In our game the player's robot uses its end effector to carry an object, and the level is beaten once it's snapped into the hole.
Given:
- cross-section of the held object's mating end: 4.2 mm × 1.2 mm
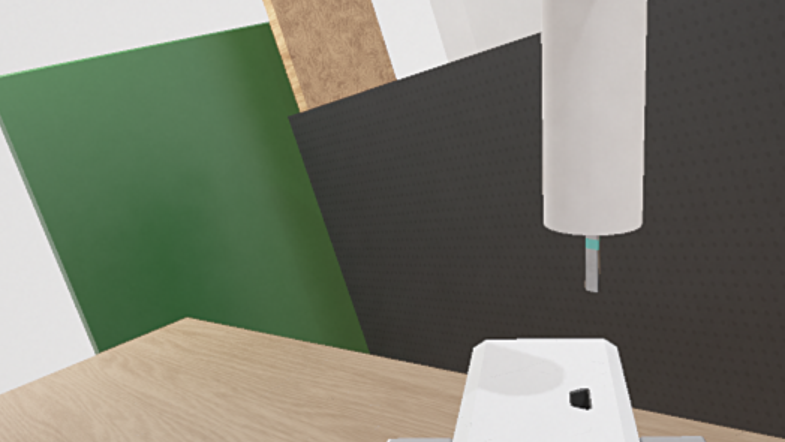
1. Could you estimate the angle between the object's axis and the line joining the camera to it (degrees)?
71°

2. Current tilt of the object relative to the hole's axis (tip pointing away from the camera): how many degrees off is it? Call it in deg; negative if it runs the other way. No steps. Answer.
2

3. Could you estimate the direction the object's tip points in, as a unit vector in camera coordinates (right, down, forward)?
[0.01, 0.97, 0.25]

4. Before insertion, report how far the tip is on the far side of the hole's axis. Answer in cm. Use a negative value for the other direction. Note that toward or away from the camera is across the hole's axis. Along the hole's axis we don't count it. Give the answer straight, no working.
0.01

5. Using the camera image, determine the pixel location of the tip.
(592, 285)

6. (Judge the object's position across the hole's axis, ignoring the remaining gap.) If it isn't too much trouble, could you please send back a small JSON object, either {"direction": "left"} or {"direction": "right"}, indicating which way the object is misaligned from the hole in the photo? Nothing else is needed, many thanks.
{"direction": "right"}

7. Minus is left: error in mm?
1.1 mm

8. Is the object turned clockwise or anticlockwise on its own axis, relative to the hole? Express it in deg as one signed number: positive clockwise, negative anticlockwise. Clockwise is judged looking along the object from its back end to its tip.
6

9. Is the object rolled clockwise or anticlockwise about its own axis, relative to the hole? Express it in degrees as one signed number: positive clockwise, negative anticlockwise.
6

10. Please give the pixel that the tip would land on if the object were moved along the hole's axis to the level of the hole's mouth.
(591, 398)

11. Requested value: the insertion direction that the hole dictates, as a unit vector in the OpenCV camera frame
[0.01, 0.98, 0.22]

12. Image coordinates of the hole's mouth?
(580, 398)
